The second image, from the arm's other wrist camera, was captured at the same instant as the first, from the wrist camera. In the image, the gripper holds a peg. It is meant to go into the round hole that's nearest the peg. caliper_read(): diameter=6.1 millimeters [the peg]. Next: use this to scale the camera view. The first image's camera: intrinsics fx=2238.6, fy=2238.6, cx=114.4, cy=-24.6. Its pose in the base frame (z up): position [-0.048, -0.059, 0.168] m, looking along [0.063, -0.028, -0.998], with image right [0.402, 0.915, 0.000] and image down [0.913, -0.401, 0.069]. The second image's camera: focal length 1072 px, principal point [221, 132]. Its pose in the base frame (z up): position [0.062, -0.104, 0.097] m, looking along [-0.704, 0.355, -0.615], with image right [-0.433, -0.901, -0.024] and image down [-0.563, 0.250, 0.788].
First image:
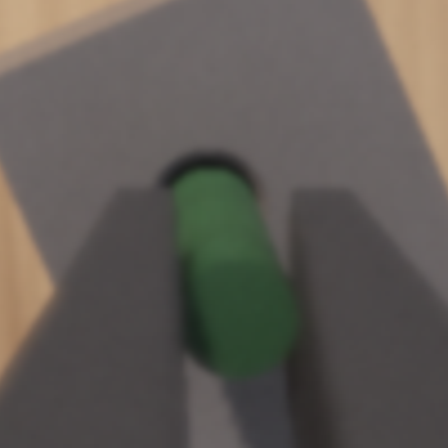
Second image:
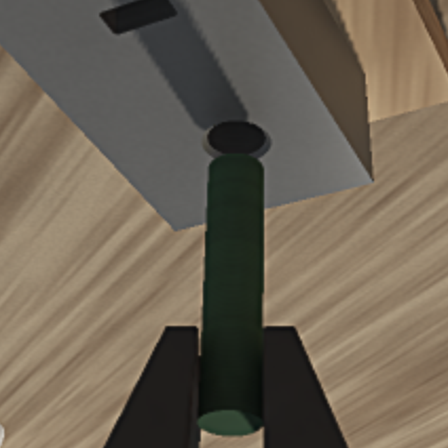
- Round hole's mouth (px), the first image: [208, 208]
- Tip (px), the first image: [210, 217]
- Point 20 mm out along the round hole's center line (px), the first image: [223, 270]
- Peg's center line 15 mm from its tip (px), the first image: [223, 263]
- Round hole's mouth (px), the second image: [236, 142]
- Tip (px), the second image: [236, 169]
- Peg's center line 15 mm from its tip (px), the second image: [233, 290]
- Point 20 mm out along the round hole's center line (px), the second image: [233, 301]
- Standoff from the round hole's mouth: 3.7 mm
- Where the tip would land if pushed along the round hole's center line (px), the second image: [236, 143]
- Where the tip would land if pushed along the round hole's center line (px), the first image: [208, 207]
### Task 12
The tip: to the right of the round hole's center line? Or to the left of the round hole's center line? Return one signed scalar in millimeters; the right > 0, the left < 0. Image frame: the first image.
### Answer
0.0
